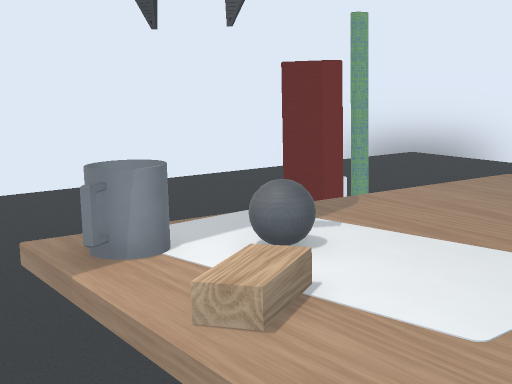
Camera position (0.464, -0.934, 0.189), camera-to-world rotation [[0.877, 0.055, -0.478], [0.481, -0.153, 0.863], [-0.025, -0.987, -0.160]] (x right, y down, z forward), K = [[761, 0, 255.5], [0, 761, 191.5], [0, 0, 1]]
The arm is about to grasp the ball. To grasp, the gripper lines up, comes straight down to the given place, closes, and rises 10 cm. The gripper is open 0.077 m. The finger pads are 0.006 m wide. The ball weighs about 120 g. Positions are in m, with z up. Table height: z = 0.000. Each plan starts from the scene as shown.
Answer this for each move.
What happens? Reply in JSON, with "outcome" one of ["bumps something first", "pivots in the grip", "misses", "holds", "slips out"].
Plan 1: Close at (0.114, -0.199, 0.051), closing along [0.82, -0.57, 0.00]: {"outcome": "slips out"}
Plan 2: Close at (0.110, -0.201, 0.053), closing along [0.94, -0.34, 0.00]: {"outcome": "slips out"}
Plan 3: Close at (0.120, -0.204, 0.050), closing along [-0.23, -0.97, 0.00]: {"outcome": "bumps something first"}
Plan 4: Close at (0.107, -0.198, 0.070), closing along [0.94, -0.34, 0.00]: {"outcome": "misses"}
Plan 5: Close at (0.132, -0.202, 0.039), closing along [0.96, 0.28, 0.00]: {"outcome": "bumps something first"}
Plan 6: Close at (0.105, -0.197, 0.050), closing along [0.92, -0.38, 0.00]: {"outcome": "slips out"}
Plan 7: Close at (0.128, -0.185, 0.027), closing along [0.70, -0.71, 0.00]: {"outcome": "misses"}
